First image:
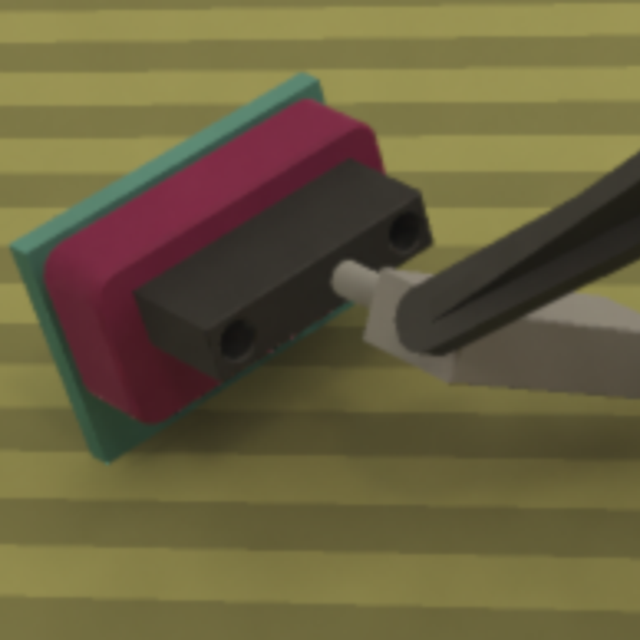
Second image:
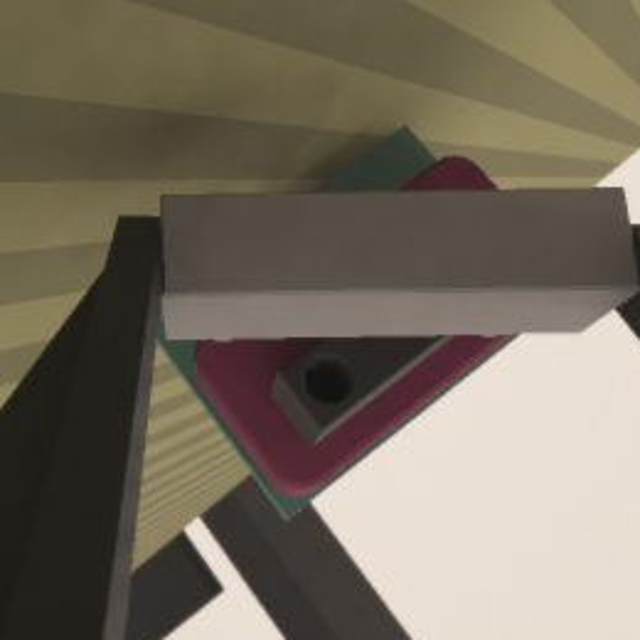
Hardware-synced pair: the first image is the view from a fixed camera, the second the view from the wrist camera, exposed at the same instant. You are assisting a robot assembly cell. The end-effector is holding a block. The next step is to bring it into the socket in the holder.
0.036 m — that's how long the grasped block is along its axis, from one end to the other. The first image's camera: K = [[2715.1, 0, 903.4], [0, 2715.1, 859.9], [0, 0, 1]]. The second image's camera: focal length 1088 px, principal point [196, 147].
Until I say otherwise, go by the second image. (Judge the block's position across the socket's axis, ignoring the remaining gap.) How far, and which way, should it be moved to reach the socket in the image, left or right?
12.0 mm right
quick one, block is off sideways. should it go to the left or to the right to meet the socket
to the right
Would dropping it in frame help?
No
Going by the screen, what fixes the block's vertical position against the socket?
Bring it higher
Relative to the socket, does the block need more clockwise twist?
No.
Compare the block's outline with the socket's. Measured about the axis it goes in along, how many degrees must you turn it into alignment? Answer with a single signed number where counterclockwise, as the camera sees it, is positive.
+35 degrees
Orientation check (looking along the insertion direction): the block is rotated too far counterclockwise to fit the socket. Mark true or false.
False
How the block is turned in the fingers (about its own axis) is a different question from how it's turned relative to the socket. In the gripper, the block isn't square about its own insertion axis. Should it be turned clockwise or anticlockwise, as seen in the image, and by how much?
clockwise, 2°
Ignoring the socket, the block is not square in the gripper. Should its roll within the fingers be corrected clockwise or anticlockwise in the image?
Clockwise
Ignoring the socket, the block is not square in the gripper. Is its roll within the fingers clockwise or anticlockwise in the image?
Anticlockwise
